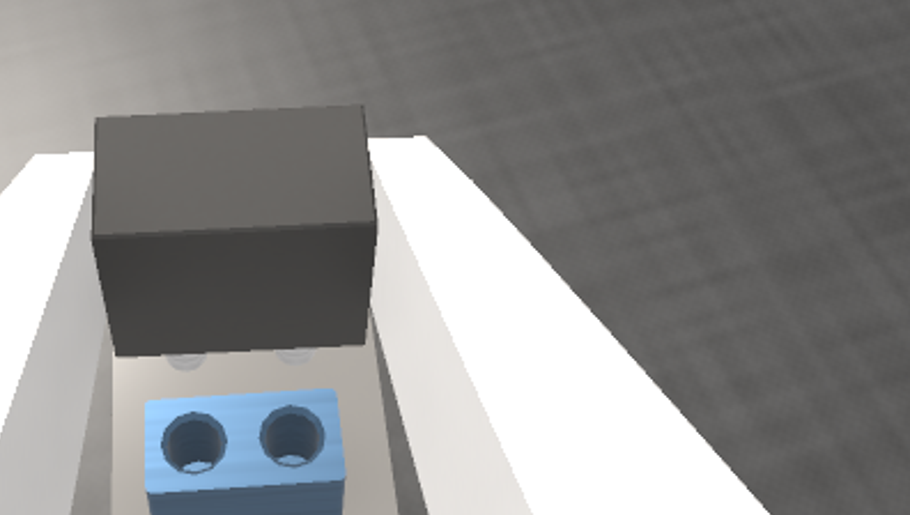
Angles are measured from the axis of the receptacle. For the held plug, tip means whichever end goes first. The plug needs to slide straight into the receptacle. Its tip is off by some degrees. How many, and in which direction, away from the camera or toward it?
3.3 degrees, away from the camera.
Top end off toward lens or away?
toward
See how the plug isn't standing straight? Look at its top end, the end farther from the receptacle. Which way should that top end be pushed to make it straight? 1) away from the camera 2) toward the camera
1
